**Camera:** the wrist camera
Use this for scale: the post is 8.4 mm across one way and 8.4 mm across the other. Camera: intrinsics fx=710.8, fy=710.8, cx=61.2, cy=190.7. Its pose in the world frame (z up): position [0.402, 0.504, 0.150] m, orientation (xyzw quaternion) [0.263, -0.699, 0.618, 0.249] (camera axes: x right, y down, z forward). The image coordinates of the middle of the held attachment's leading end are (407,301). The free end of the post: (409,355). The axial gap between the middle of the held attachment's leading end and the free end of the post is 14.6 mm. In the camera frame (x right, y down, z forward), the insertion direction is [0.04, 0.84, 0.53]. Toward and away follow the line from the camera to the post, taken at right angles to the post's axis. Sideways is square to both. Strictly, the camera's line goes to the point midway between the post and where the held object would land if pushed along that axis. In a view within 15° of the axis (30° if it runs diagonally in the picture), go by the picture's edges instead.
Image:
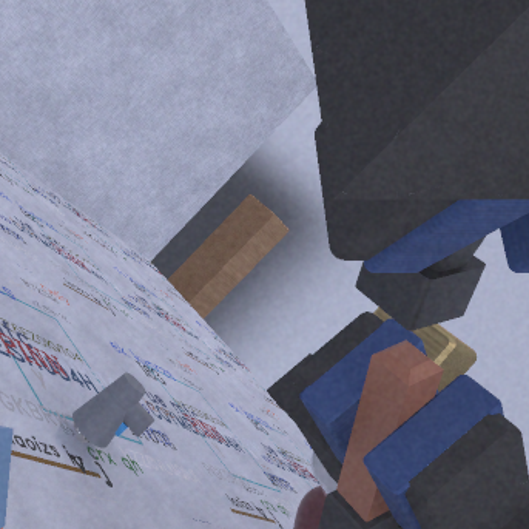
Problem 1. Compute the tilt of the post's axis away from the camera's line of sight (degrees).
49
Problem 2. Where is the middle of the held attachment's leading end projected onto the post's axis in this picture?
(428,292)
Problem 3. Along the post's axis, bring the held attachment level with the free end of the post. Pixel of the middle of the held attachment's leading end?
(389,364)
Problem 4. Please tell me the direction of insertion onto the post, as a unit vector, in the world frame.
[-0.61, -0.45, -0.65]
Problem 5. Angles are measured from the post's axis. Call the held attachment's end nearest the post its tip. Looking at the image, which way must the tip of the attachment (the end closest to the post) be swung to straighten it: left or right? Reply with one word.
right
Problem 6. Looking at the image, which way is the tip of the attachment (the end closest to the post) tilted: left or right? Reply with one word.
left
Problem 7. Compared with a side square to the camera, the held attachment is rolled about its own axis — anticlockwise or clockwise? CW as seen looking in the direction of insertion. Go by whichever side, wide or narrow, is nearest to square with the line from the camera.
clockwise
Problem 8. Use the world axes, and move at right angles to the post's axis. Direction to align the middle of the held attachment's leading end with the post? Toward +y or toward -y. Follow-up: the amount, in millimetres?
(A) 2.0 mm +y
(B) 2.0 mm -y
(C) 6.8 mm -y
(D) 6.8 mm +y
B
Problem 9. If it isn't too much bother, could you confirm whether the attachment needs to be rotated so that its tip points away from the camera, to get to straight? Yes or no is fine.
Yes
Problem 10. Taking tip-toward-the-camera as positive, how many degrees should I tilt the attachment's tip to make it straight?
-5 degrees
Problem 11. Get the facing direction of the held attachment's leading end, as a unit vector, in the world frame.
[-0.55, -0.40, -0.73]
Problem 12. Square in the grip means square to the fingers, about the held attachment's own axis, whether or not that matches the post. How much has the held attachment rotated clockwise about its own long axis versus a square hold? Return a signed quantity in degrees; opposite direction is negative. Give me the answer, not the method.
-23
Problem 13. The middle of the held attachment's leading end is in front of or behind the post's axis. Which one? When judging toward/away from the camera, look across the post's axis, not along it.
in front
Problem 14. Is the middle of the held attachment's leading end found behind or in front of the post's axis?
in front
